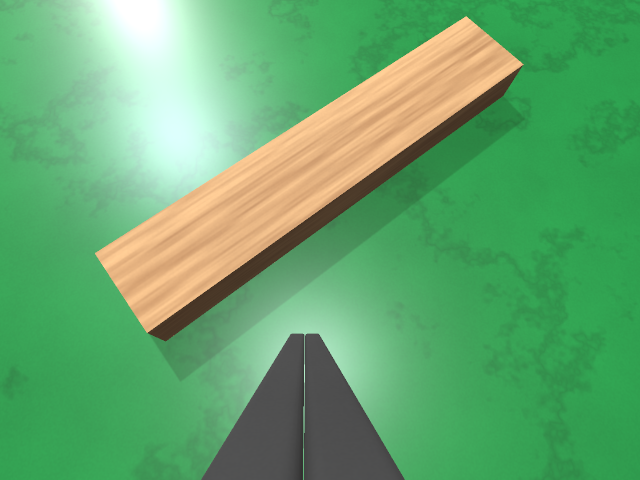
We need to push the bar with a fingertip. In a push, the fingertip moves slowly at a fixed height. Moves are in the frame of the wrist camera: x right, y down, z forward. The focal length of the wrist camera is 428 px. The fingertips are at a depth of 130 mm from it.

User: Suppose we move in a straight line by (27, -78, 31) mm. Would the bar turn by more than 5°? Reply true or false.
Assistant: true

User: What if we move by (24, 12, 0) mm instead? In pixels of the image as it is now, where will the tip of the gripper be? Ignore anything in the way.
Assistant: (383, 381)

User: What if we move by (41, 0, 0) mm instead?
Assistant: (440, 343)
